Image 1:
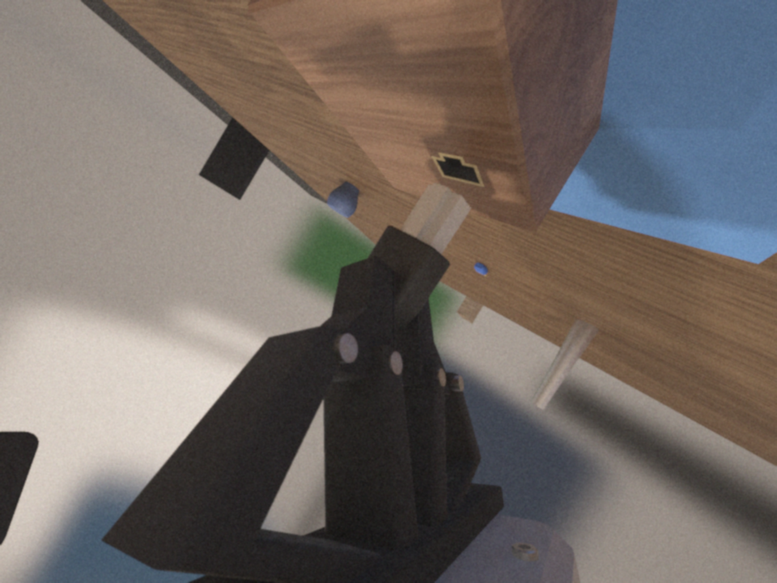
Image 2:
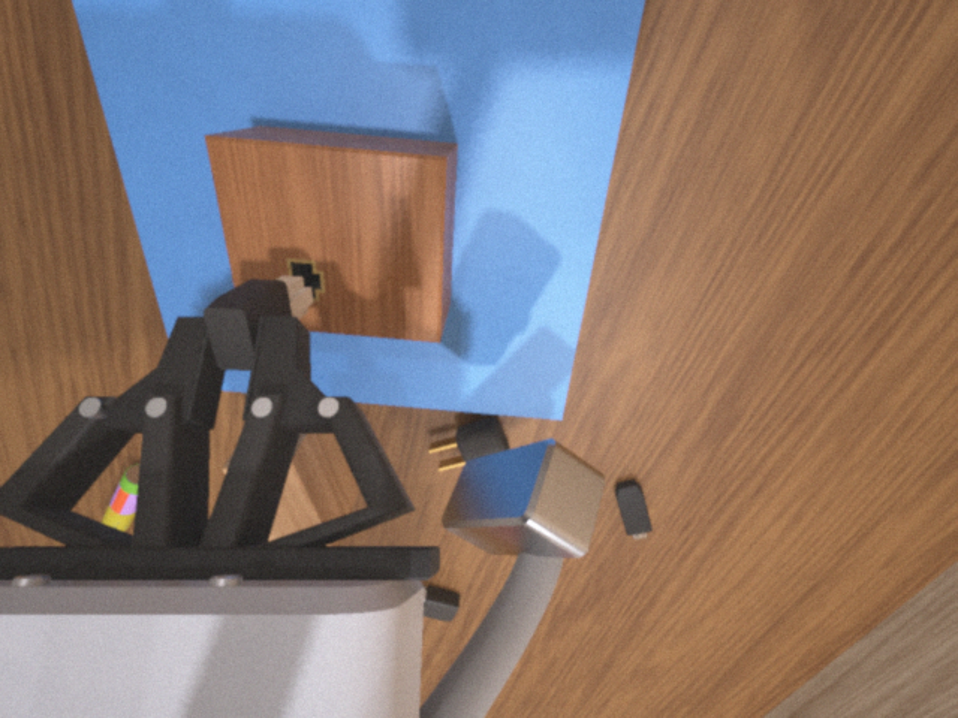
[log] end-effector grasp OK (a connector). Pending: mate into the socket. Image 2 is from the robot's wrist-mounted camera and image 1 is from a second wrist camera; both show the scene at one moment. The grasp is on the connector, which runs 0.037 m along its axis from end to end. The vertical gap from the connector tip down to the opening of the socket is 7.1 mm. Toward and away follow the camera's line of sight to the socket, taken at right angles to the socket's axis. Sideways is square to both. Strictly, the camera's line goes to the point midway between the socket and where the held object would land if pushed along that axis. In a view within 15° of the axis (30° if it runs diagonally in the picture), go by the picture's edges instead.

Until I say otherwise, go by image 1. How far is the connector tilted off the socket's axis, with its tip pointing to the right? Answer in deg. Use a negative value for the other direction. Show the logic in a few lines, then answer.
Tip at (449, 195)
20 mm back along its center line: (409, 258)
If it were straight, that would be at (411, 259)
The difference has a component of 1.9 px to the left
At about 3.65 px/mm, that's 1.9 / 3.65 = 0.5 mm
Its tail end leans asin(0.5 / 20) = 1° that way, so its tip points to the right
=> +1
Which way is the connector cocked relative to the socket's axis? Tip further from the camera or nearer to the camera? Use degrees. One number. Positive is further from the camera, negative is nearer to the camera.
-4
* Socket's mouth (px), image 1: (457, 171)
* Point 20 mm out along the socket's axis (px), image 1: (419, 234)
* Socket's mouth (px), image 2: (303, 280)
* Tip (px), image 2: (295, 294)
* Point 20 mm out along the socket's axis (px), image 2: (278, 304)
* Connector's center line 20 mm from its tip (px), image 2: (264, 316)
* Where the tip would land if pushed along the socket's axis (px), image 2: (303, 285)
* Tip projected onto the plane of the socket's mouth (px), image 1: (463, 172)
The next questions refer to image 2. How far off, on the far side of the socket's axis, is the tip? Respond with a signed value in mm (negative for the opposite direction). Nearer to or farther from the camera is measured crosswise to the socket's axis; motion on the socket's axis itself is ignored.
+1.4
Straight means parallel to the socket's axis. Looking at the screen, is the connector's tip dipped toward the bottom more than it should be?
Yes
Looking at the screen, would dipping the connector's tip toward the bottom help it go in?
No
